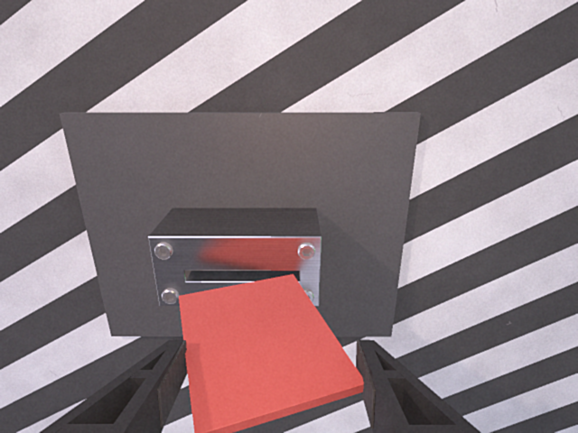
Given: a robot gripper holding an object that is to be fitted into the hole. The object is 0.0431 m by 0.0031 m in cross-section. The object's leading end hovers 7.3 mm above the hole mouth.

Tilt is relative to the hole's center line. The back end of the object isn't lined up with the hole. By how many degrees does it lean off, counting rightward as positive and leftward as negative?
+19°
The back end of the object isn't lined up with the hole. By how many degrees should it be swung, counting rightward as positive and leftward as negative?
-19°
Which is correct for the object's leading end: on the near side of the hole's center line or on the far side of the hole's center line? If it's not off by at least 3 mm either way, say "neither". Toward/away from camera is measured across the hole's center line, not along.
neither
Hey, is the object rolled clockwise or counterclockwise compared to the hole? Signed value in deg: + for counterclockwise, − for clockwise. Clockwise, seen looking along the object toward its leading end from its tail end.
0
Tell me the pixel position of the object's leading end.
(238, 287)
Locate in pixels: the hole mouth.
(242, 276)
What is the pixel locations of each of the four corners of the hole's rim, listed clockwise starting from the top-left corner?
(184, 270), (299, 270), (299, 281), (185, 281)
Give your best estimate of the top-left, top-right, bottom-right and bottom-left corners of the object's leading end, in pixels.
(178, 295), (292, 274), (292, 280), (179, 302)
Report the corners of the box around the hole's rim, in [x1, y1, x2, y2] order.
[184, 270, 299, 281]
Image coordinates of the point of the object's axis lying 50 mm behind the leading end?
(279, 392)
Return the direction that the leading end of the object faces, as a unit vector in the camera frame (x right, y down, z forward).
[-0.33, -0.36, 0.87]
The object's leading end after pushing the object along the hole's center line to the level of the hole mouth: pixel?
(241, 277)
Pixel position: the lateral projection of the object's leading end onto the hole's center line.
(239, 286)
